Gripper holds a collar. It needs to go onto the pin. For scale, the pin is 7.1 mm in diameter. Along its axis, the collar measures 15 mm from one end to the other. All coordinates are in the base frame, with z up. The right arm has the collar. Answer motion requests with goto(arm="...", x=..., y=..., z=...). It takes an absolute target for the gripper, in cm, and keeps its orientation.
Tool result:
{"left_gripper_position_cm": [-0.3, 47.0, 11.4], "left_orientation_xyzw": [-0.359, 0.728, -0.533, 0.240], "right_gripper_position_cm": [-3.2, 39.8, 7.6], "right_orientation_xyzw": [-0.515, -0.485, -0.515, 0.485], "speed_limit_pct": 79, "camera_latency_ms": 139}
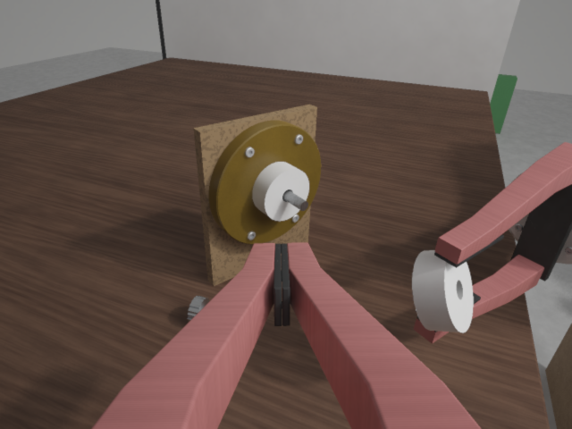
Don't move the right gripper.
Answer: goto(arm="right", x=-3.2, y=39.8, z=7.6)
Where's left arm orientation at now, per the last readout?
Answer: [-0.359, 0.728, -0.533, 0.240]
